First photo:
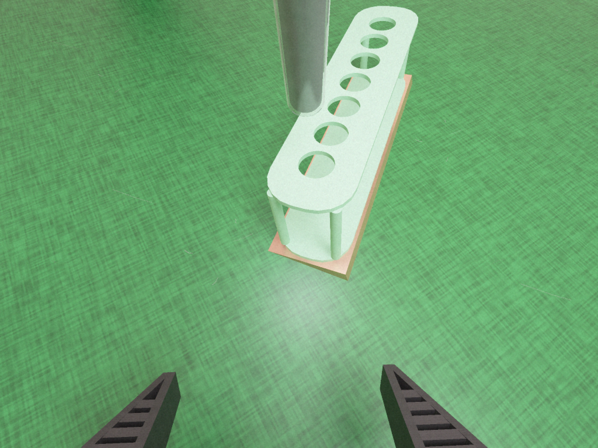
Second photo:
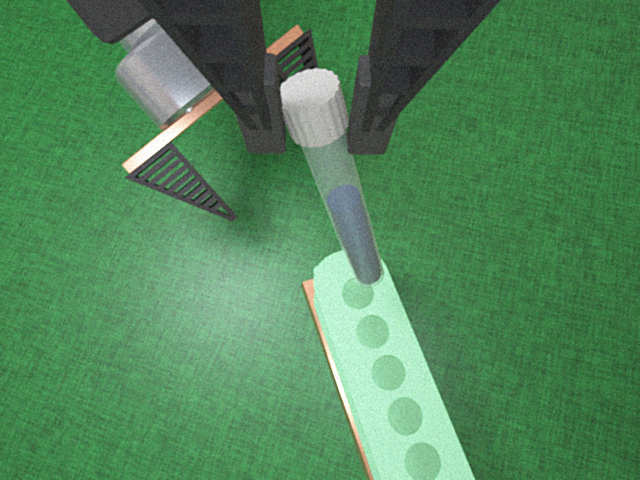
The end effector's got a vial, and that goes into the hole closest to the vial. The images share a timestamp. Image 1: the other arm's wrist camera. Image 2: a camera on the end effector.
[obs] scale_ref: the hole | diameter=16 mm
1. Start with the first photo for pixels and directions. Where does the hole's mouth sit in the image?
(316, 164)
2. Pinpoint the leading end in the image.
(305, 101)
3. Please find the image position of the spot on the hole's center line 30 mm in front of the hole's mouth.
(312, 105)
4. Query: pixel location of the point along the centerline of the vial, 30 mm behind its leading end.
(303, 34)
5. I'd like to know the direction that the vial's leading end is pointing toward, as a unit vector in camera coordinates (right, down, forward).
[0.04, 0.21, 0.98]
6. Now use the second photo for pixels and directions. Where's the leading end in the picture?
(369, 274)
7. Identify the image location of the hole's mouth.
(357, 293)
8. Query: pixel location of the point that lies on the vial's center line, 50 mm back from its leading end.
(345, 204)
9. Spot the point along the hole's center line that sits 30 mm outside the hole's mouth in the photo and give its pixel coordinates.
(364, 278)
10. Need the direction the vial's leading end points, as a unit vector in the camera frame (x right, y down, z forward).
[0.24, 0.55, 0.80]
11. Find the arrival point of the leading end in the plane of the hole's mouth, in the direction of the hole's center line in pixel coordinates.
(361, 291)
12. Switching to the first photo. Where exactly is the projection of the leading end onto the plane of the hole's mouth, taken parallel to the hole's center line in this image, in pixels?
(311, 163)
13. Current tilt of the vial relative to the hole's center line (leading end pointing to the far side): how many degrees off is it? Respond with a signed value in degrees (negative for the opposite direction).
21
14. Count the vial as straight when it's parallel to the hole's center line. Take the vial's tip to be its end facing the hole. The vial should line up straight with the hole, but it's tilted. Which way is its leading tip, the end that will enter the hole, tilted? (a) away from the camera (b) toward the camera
a
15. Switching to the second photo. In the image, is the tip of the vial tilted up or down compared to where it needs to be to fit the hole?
down
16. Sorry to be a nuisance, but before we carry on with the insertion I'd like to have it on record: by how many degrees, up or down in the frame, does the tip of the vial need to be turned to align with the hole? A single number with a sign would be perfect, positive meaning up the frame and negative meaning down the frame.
+14°
